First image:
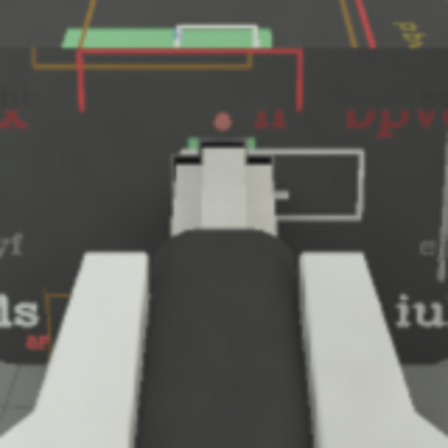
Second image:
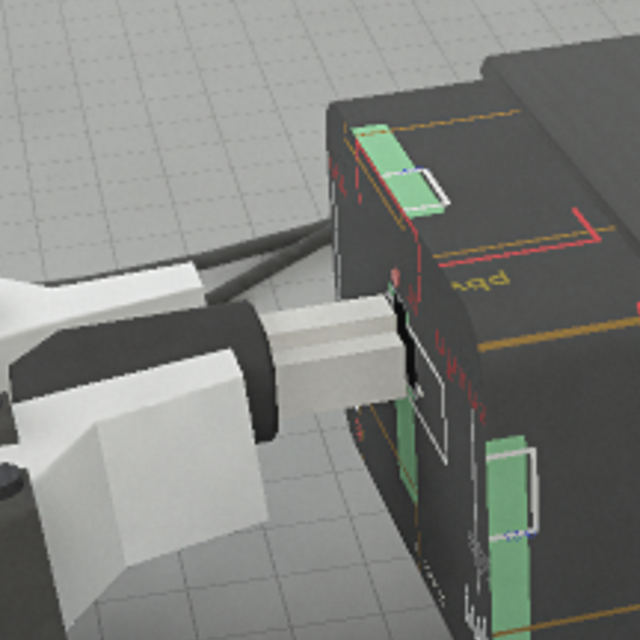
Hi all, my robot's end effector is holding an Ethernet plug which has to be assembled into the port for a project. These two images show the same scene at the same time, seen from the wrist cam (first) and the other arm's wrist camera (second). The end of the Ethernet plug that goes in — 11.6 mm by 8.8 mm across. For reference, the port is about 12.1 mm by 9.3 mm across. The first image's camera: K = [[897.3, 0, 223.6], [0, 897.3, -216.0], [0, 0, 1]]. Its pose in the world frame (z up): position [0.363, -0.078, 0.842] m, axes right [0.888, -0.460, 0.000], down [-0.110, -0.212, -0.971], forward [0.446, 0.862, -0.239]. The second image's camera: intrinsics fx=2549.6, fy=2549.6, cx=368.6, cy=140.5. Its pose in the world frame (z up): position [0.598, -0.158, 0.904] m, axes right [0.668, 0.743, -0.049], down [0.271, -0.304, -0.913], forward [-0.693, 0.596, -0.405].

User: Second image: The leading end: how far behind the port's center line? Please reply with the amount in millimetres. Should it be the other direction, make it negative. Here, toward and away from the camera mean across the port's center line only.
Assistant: -0.2
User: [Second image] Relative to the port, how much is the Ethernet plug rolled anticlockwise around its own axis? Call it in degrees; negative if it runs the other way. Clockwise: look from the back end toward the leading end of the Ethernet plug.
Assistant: 0
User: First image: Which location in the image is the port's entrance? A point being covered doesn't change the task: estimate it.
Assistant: (222, 180)
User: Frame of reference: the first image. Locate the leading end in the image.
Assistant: (224, 186)
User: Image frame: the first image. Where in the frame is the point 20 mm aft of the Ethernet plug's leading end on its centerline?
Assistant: (224, 317)
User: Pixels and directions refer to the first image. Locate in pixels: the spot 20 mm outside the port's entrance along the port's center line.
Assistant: (222, 309)
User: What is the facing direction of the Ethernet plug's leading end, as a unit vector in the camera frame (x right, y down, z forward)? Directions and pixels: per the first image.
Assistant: [0.00, -0.24, 0.97]
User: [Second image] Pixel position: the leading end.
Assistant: (393, 347)
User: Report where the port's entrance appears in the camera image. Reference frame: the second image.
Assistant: (401, 345)
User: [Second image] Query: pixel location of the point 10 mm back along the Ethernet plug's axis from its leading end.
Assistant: (306, 361)
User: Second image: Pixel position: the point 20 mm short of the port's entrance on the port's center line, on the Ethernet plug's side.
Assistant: (227, 374)
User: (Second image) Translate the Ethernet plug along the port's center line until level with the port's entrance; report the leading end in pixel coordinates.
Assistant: (402, 345)
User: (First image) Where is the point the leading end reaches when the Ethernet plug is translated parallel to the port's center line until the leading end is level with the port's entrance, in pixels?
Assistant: (224, 180)
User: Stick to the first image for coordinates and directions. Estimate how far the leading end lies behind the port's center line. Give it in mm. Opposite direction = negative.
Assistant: 0.0
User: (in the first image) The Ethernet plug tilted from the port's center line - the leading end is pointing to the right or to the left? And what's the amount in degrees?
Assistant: 0 degrees
